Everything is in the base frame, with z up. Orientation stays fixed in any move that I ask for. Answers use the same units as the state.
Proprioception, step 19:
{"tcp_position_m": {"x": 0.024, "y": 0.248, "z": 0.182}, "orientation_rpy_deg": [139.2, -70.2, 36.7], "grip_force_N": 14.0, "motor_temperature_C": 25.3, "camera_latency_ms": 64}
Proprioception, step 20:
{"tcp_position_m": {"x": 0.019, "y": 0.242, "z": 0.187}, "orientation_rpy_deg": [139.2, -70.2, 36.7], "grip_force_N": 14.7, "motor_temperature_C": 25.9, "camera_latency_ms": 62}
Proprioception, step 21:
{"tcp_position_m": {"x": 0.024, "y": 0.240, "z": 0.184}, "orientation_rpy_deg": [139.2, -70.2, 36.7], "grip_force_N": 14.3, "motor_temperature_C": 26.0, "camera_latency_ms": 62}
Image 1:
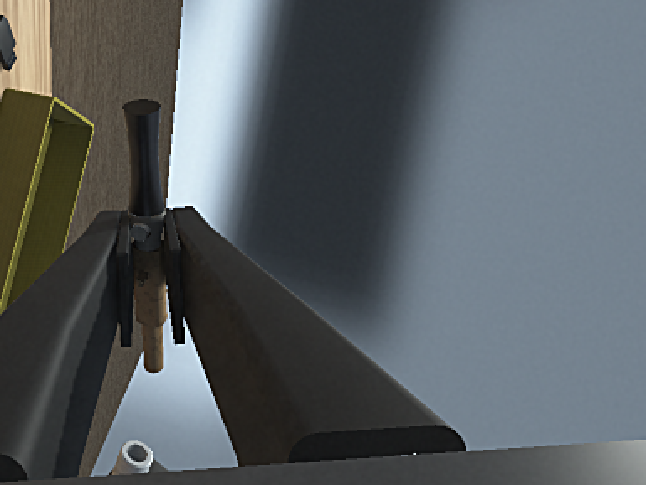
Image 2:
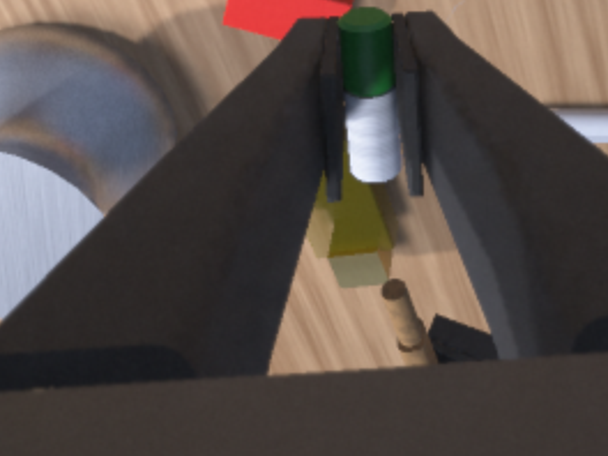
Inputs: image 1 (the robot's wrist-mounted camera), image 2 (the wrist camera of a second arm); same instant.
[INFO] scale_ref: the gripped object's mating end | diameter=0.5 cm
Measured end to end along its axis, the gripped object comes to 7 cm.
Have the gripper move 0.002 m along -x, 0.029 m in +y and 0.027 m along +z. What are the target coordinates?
{"x": 0.022, "y": 0.269, "z": 0.211}
